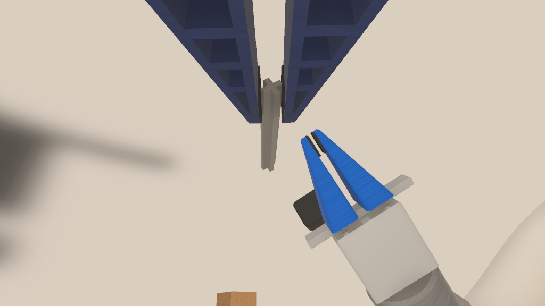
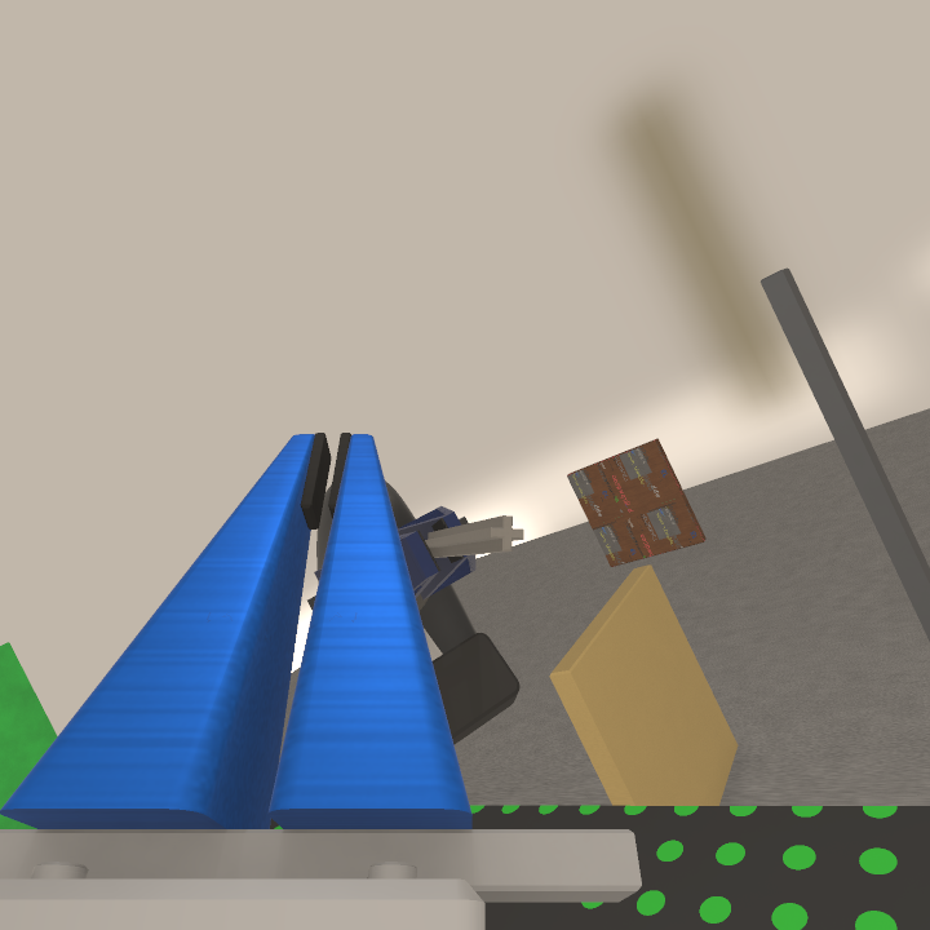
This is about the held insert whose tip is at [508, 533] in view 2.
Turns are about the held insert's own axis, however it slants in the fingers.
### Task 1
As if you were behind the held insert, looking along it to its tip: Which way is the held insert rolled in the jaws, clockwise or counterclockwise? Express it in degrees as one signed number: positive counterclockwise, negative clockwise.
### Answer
30.4
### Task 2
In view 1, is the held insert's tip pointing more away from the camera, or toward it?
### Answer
away
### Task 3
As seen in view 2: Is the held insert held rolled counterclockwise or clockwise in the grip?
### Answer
clockwise
